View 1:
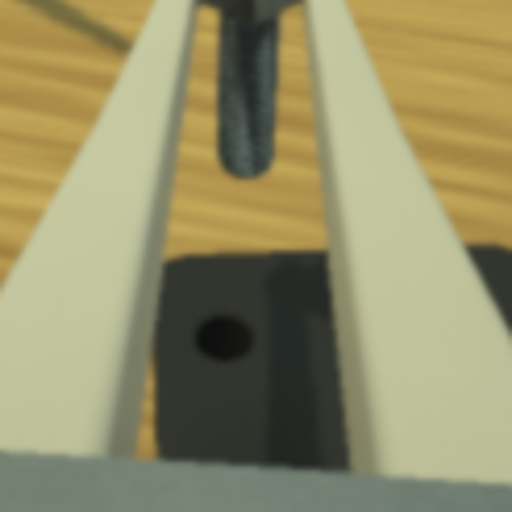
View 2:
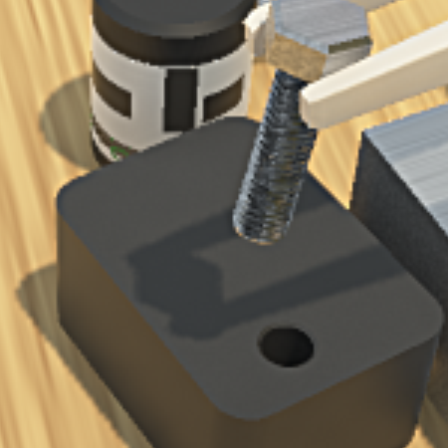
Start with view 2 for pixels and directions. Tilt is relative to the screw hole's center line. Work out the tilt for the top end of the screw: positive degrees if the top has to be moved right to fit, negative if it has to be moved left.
-8°
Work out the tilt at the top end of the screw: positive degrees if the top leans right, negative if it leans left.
+8°
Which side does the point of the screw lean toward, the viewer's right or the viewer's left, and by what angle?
The viewer's left, 8°
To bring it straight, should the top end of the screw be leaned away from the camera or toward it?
Lean it 6 degrees toward the camera.
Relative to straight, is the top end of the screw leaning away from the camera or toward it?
It leans 6 degrees away from the camera.
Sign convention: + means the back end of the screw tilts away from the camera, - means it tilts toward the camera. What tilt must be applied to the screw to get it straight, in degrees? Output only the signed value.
-6
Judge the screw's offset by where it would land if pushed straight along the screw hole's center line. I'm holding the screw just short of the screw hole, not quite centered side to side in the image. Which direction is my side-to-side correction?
Rightward.
